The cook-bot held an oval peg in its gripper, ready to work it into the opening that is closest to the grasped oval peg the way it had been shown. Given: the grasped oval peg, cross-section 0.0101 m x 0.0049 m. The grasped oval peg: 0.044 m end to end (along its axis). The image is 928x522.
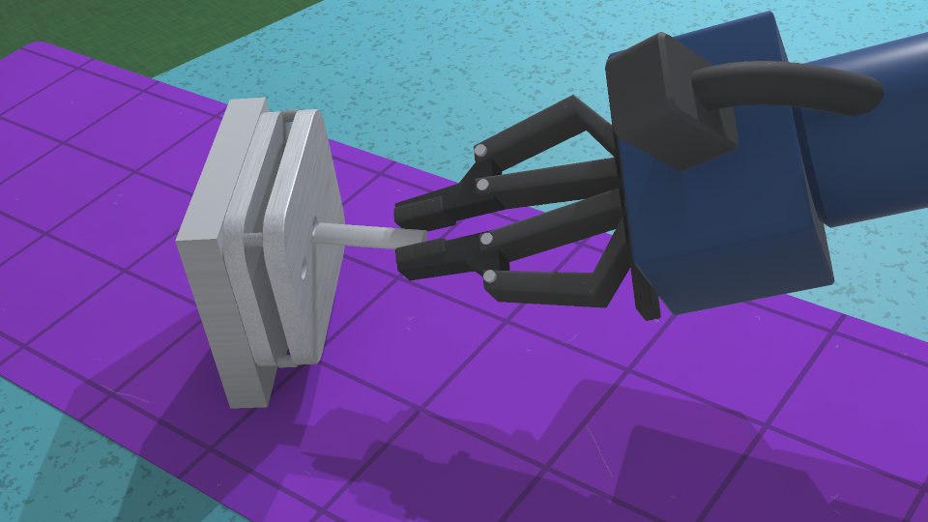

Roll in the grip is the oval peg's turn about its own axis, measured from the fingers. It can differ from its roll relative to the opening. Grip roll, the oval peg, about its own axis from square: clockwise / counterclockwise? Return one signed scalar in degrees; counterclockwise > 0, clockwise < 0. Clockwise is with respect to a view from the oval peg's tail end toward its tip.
-19
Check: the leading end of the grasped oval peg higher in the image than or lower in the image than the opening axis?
Lower
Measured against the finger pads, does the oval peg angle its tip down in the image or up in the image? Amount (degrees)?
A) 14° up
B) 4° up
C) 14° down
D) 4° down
A
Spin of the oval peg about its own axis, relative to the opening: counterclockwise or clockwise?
Counterclockwise
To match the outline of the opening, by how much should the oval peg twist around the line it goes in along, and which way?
Clockwise, 9°.
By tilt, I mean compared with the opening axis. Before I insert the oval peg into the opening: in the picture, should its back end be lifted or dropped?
Lifted
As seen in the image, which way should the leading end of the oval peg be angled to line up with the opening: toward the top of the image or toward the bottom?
bottom
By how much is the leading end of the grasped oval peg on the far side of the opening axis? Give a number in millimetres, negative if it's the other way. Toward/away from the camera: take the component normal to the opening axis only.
-1.8
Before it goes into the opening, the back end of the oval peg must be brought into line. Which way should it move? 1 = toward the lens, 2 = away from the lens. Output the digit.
2
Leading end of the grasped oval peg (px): [317, 232]
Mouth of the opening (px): [314, 226]
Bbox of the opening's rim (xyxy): [312, 215, 317, 236]
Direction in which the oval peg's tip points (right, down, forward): [-0.96, -0.07, 0.28]
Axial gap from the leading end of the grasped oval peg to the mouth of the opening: 1.4 mm
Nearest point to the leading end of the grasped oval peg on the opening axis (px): [318, 225]
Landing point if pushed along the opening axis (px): [314, 233]
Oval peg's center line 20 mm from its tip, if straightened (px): [367, 230]
